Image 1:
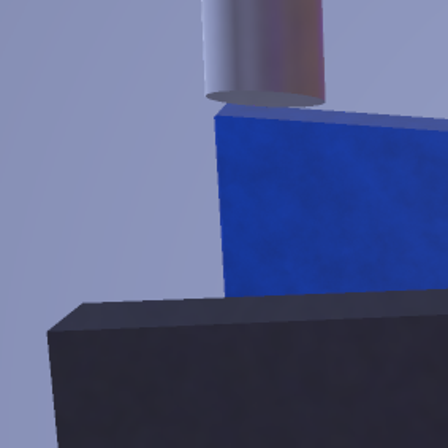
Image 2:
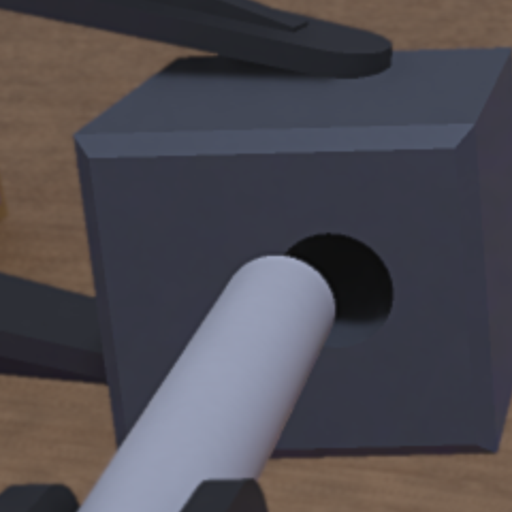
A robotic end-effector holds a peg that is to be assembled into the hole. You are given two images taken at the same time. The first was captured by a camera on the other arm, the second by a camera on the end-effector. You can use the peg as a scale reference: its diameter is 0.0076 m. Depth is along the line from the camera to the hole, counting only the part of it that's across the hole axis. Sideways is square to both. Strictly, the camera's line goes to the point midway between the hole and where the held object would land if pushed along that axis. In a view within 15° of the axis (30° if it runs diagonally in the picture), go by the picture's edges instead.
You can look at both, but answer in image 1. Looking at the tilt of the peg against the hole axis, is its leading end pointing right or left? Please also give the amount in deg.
2° left

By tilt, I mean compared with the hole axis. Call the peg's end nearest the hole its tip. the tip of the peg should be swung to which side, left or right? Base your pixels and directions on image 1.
right

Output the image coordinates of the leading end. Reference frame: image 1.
(266, 99)

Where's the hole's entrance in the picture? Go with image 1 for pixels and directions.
(334, 295)

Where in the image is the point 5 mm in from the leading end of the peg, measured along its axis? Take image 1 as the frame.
(263, 24)

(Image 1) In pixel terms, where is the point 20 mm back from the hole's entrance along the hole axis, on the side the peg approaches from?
(312, 3)

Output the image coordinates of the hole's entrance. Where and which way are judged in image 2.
(333, 290)

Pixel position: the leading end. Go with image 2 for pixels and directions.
(279, 307)

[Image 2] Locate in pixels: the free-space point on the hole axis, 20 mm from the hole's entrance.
(277, 386)

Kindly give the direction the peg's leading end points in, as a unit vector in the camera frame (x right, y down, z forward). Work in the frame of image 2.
[0.00, -0.36, 0.93]

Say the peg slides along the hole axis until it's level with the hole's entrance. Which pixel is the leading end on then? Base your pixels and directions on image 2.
(317, 249)

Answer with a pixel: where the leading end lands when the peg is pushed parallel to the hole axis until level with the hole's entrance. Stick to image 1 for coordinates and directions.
(282, 297)

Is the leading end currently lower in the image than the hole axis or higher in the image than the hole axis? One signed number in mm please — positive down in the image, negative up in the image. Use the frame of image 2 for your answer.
-3.3
